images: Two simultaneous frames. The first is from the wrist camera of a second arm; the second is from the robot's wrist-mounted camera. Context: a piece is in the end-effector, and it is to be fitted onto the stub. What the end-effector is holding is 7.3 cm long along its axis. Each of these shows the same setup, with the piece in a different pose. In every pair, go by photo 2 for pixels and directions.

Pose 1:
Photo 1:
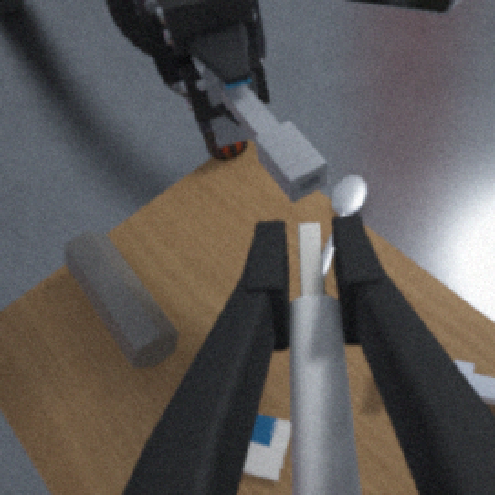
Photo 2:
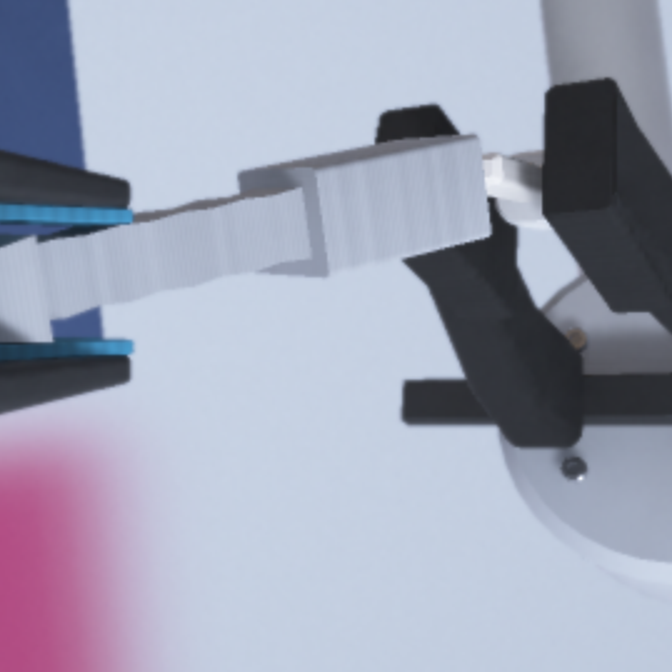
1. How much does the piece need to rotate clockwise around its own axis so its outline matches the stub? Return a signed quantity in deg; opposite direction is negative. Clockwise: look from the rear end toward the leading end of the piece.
-3.8

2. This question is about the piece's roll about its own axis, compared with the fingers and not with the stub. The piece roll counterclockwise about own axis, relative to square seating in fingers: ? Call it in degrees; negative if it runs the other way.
-2.9

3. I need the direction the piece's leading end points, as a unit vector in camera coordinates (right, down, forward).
[0.88, -0.20, 0.44]

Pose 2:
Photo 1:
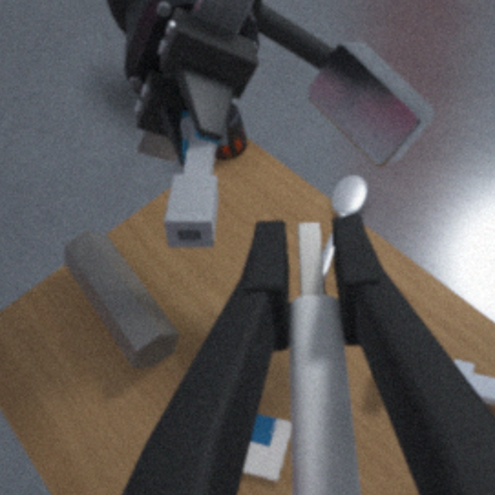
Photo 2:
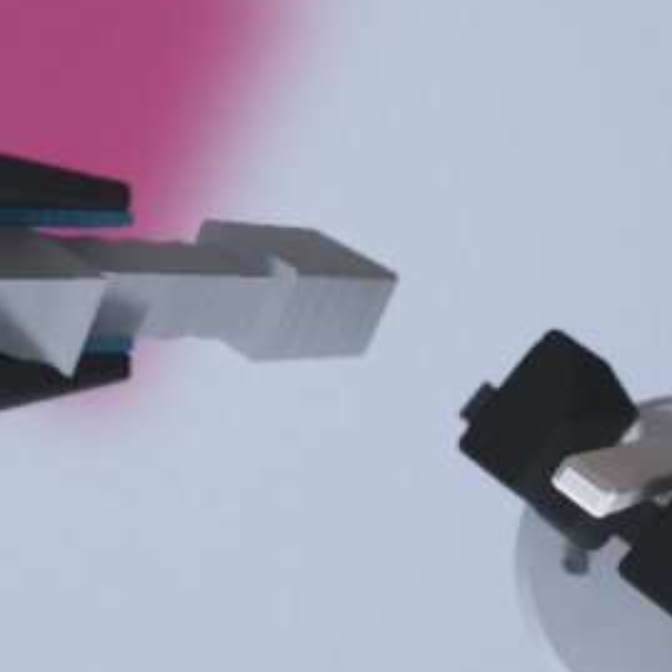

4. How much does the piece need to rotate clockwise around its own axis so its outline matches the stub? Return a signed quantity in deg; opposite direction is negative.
+6.7

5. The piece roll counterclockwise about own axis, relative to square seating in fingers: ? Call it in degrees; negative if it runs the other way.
-26.5

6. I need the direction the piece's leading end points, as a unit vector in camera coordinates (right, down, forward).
[0.67, 0.02, 0.74]

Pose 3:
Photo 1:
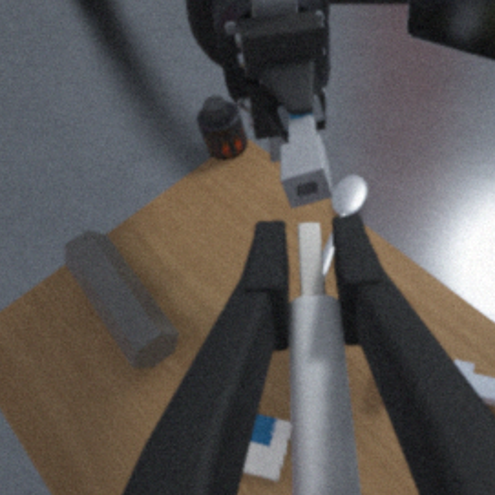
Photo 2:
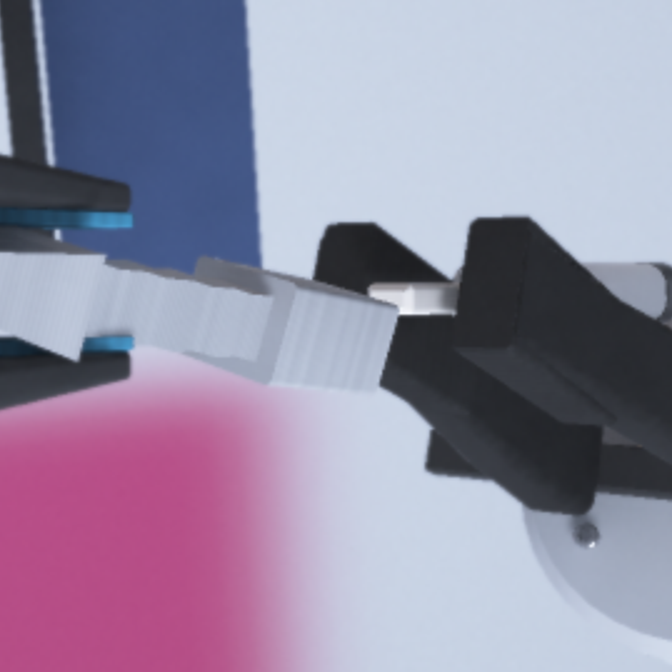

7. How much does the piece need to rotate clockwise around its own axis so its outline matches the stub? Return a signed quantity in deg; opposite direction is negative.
-14.2

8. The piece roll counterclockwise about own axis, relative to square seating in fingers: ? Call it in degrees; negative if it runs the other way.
-14.2

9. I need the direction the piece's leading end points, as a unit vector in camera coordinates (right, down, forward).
[0.67, 0.12, 0.73]
